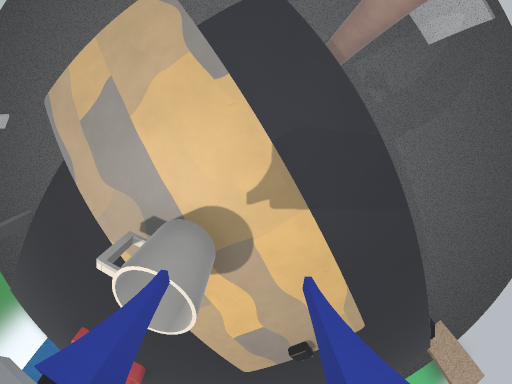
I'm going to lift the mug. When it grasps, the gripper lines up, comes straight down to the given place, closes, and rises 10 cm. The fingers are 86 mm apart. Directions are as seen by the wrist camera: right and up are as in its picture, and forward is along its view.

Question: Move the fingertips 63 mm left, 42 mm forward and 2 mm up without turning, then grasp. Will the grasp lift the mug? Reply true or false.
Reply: false

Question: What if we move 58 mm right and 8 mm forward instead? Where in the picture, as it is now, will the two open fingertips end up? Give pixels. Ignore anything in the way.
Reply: (259, 276) and (376, 269)

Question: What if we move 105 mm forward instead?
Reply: (205, 240) and (283, 243)

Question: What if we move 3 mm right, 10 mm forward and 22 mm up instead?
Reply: (175, 240) and (306, 244)

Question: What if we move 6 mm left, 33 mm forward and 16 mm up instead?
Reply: (175, 240) and (286, 245)
